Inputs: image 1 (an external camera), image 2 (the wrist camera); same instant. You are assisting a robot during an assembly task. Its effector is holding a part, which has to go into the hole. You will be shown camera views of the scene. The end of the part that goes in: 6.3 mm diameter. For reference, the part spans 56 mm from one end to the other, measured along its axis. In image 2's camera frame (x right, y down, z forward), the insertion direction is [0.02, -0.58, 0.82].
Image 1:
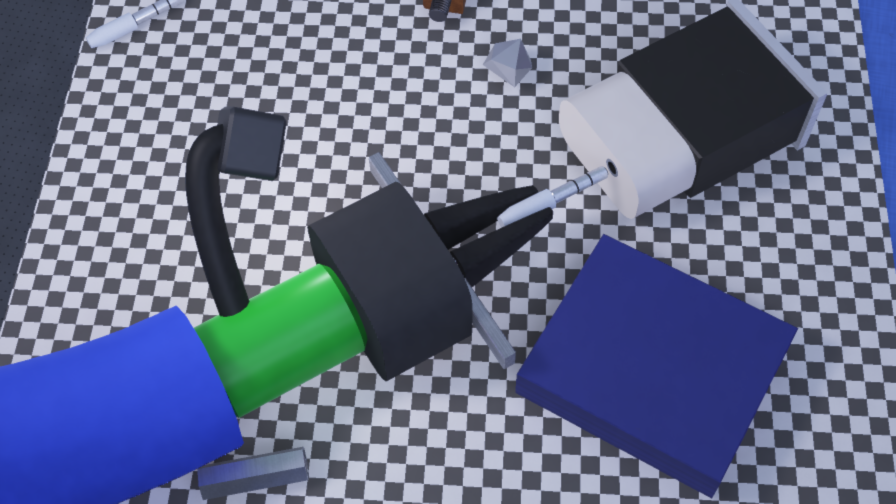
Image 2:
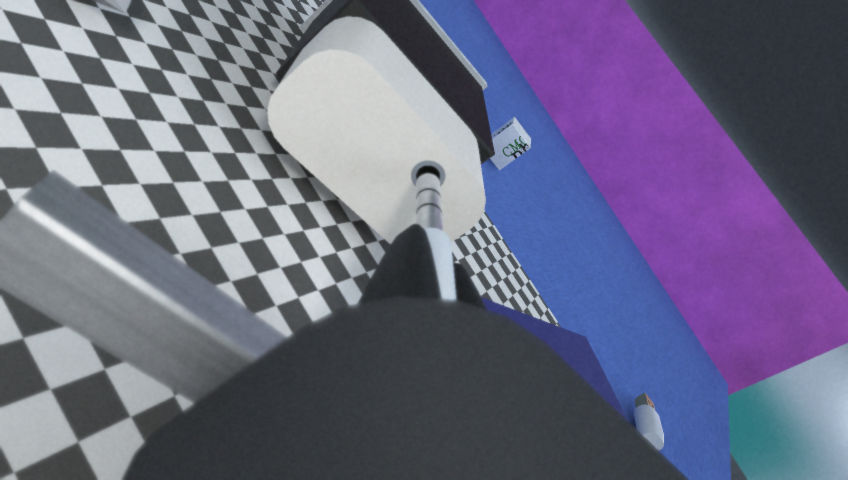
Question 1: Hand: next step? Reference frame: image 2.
It's lined up and straight, so push it straight in.
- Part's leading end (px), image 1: (605, 171)
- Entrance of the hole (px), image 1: (612, 167)
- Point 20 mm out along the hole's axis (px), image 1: (575, 186)
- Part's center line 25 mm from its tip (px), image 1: (559, 194)
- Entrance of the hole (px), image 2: (428, 176)
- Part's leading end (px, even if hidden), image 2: (427, 182)
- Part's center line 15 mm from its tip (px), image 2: (428, 211)
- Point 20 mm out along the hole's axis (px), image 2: (427, 215)
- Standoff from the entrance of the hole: 3.6 mm
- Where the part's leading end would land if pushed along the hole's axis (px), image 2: (428, 176)
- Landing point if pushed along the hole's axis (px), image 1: (612, 167)
